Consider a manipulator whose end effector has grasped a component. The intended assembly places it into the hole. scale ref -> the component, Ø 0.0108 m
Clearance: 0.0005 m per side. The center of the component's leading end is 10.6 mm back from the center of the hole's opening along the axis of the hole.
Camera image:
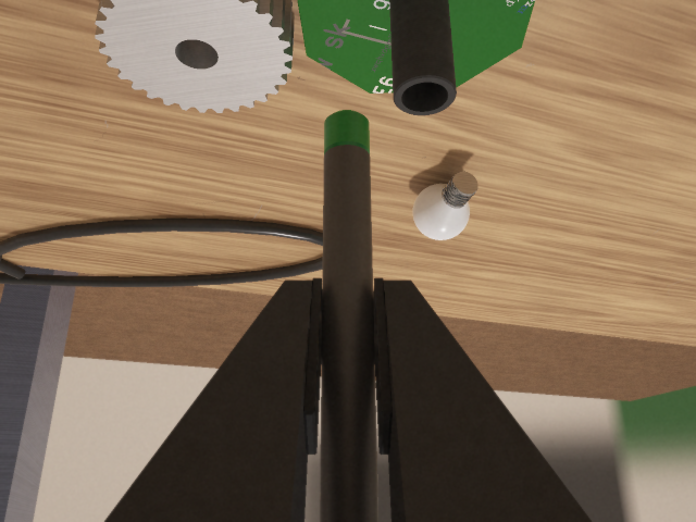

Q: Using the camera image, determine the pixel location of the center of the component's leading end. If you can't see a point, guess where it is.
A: (346, 121)
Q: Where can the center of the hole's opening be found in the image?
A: (424, 97)
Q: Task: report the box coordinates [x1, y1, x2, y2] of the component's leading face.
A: [328, 109, 364, 131]
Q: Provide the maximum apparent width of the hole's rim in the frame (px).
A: 47 px
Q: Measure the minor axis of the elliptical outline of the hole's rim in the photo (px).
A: 29 px
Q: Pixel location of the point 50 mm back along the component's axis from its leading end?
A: (347, 320)
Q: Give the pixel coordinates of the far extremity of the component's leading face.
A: (348, 131)
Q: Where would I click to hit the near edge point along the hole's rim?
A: (425, 82)
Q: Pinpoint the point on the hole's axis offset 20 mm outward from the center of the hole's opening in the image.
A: (428, 165)
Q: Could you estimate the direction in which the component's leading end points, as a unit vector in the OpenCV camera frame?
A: [-0.01, -0.92, 0.40]
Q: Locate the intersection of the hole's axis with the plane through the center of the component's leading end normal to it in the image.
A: (426, 132)
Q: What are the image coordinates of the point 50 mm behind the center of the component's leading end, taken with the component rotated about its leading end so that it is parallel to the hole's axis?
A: (346, 321)
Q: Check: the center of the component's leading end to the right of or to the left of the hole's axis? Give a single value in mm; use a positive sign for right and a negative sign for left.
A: -19.3
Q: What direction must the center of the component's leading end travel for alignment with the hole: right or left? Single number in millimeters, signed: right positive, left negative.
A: 19.3
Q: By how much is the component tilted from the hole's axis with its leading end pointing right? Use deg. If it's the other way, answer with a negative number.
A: -0.3
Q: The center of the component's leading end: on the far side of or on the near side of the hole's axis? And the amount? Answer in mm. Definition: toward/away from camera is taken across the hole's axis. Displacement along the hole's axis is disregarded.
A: near side, 6.3 mm
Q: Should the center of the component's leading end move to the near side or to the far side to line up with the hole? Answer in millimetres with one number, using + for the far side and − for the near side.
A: 6.3
